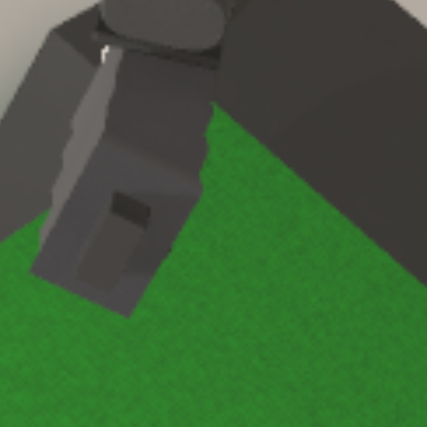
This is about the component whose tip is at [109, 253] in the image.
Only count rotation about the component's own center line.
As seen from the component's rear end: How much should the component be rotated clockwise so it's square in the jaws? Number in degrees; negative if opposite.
+14
